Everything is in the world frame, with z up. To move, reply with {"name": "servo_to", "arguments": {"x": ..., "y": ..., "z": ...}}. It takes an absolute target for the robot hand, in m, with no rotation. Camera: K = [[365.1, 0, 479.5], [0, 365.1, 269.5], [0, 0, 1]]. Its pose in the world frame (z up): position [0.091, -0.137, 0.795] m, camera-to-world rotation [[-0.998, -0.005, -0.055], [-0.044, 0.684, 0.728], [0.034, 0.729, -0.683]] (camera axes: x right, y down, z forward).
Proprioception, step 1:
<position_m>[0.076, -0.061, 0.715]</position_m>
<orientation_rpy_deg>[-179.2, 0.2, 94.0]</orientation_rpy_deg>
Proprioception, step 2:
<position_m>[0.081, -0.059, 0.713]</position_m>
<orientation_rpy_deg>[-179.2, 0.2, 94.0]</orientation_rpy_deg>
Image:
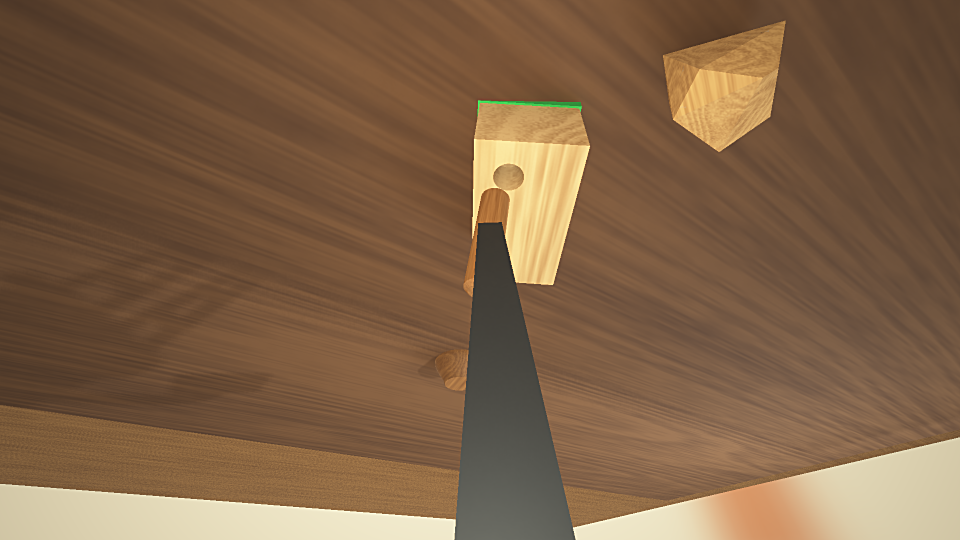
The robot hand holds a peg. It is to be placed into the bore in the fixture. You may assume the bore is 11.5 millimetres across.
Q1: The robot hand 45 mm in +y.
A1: {"name": "servo_to", "arguments": {"x": 0.081, "y": -0.014, "z": 0.713}}
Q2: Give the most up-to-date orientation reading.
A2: [-179.2, 0.2, 94.0]
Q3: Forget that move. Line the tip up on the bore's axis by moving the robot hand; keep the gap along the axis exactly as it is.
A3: {"name": "servo_to", "arguments": {"x": 0.077, "y": -0.059, "z": 0.713}}
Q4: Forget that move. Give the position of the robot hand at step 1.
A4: [0.076, -0.061, 0.715]
